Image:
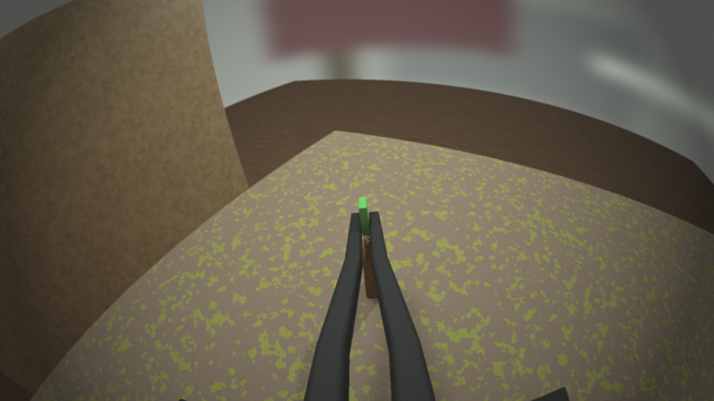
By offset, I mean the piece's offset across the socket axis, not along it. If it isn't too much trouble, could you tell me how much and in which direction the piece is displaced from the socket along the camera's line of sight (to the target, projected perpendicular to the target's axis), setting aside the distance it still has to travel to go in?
2 mm toward the camera

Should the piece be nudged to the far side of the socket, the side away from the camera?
Yes

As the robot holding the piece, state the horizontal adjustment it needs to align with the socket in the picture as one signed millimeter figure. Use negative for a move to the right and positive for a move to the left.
-1 mm

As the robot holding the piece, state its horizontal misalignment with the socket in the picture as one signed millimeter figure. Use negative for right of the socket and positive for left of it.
+1 mm

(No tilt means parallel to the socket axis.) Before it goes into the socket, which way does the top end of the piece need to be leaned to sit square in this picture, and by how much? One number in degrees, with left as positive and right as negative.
-3°
